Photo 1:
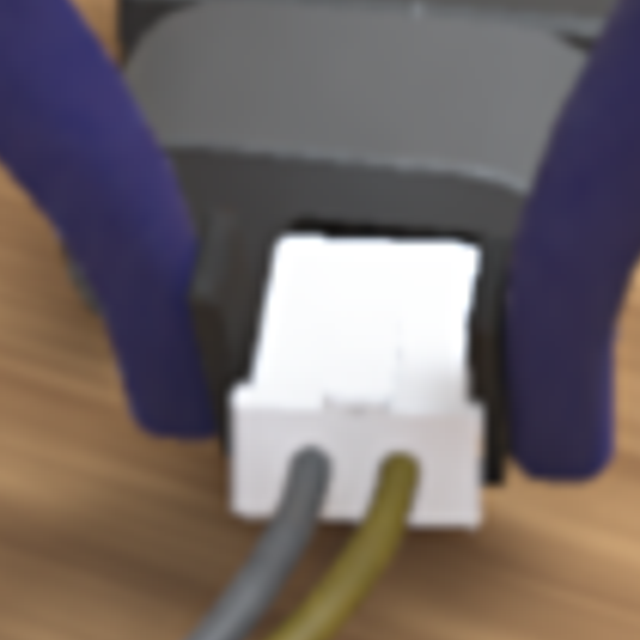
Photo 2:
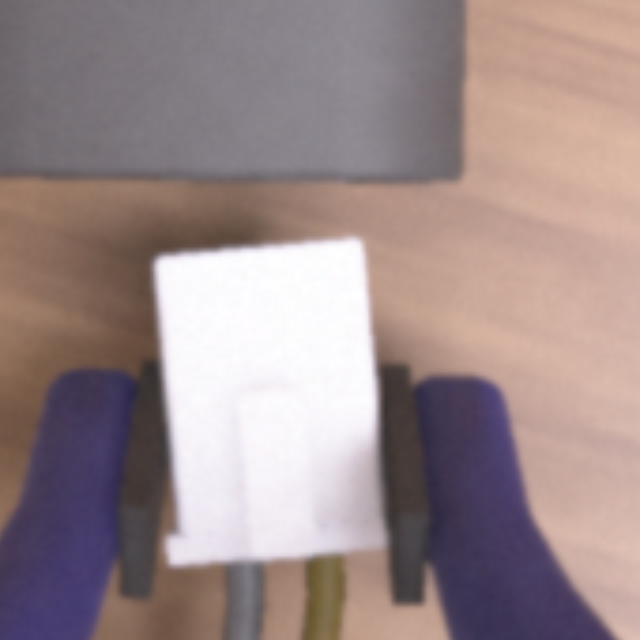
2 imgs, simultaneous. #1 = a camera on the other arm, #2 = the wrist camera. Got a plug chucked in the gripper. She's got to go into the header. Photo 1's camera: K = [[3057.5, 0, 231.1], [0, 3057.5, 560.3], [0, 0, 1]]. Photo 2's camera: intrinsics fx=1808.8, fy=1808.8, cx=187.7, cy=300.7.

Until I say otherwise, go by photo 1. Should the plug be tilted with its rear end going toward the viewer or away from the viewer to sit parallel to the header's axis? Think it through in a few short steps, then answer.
Leading end at (380, 292)
20 mm back along its center line: (358, 448)
If it were straight, that would be at (328, 460)
The difference has a component of 19.0 px toward the viewer
At about 11.28 px/mm, that's 19.0 / 11.28 = 1.7 mm
Its rear end leans asin(1.7 / 20) = 5° that way, so its leading end points away from the viewer
=> Away
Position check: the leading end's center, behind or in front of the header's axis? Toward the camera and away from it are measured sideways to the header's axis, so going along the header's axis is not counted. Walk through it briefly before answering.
Photo 1: leading end at (380, 292), header at (392, 277)
Photo 2: leading end at (257, 250), header at (258, 179)
Let g be the gap along the axis, d the offset away from photo 1's camera, and s the offset to the right in photo 1
s ≈ -0.5 mm
In photo 1 it looks 1.3 mm out along the axis: 0.59 g + 0.81 d = 1.3
In photo 2 it looks 5.2 mm out along the axis: 1.0 g + 0.02 d = 5.2
Solving: g = 5.2 mm, d = -2.2 mm
=> In front
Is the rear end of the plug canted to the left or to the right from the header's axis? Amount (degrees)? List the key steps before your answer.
Leading end at (380, 292)
20 mm back along its center line: (358, 448)
If it were straight, that would be at (328, 460)
The difference has a component of 25.4 px to the right
At about 14.66 px/mm, that's 25.4 / 14.66 = 1.7 mm
Its rear end leans asin(1.7 / 20) = 5° that way, so its leading end points to the left
=> Right, 5 deg
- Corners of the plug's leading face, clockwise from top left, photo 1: (278, 238), (485, 247), (481, 346), (279, 336)
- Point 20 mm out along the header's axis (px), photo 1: (342, 439)
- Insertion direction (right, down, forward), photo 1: [0.22, -0.64, 0.74]
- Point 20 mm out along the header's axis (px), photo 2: (254, 444)
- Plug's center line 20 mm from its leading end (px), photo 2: (281, 519)
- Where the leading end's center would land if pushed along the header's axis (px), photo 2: (259, 179)
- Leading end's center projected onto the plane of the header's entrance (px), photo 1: (393, 252)
